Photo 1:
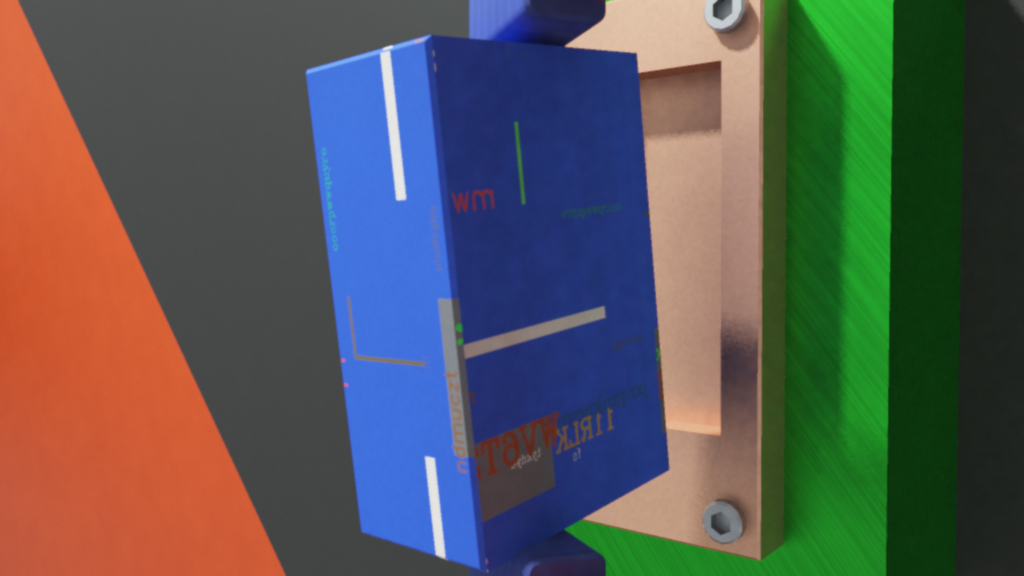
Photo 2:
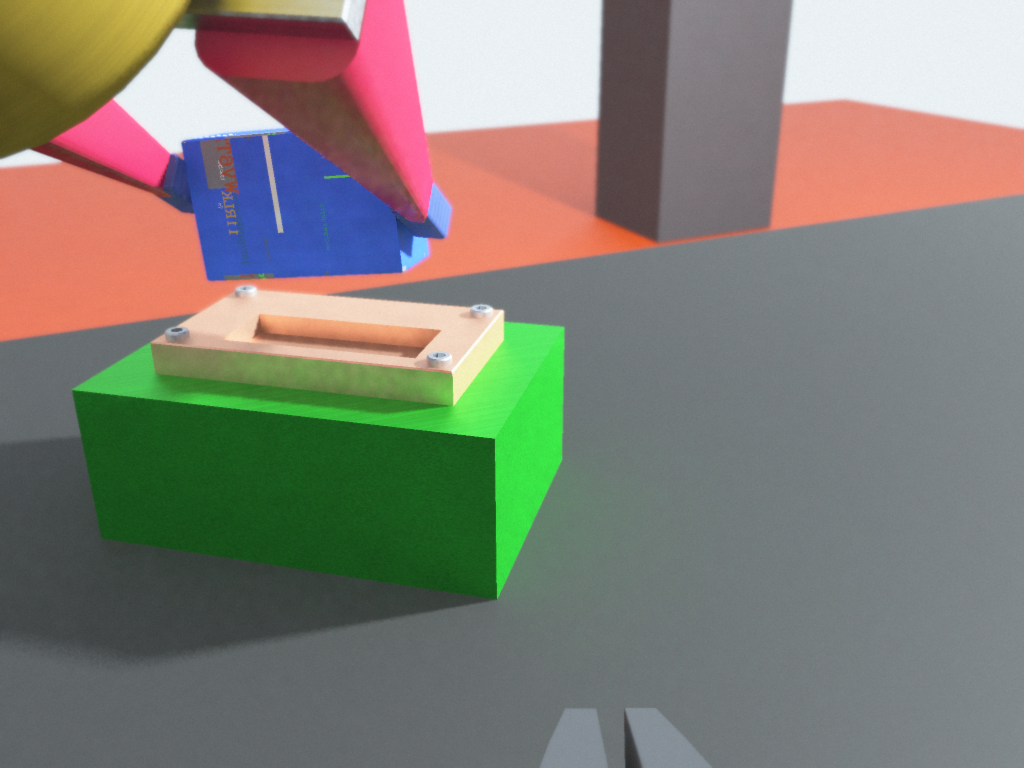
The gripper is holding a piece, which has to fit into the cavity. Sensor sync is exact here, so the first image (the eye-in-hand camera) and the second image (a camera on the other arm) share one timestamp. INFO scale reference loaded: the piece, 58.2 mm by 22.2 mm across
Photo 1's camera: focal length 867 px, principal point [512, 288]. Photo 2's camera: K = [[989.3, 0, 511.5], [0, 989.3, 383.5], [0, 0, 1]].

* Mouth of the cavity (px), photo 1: [656, 250]
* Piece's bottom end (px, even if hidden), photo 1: [592, 267]
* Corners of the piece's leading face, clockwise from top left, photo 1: [520, 81], [636, 57], [668, 464], [554, 445]
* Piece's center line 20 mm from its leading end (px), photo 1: [500, 287]
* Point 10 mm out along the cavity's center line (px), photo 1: [624, 250]
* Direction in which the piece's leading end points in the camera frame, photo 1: [0.67, -0.15, 0.73]
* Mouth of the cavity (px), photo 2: [332, 334]
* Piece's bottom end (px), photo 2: [319, 269]
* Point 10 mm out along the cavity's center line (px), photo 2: [330, 301]
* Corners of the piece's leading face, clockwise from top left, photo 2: [210, 281], [246, 265], [426, 256], [401, 273]
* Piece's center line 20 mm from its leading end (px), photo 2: [308, 197]
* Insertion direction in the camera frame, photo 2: [0.00, 0.92, 0.40]
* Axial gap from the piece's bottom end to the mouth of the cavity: 20 mm
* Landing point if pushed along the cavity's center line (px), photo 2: [324, 334]
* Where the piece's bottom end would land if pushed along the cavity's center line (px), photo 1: [657, 264]

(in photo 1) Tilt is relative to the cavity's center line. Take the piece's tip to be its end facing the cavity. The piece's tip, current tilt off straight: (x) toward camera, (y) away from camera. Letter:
x

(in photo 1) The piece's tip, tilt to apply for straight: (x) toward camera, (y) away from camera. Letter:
y

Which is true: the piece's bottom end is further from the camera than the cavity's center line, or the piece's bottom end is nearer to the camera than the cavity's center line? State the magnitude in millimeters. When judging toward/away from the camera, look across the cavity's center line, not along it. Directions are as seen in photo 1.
0 mm

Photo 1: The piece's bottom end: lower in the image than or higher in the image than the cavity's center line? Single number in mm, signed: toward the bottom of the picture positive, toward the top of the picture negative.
2

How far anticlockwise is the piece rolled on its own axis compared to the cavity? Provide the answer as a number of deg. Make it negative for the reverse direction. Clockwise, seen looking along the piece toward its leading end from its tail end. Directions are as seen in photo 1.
1

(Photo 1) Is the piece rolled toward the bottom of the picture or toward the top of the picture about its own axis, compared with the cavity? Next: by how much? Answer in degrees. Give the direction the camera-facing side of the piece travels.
Up, 1 degree

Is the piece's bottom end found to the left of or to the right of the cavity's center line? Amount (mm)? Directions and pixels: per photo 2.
Left, 2 mm

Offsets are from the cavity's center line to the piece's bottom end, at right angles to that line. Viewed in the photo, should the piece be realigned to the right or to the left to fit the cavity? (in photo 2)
Right
